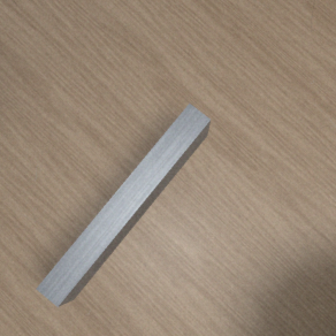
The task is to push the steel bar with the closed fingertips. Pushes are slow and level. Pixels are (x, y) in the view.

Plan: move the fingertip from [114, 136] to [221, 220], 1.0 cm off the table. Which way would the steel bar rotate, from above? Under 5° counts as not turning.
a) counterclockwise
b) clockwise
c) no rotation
b
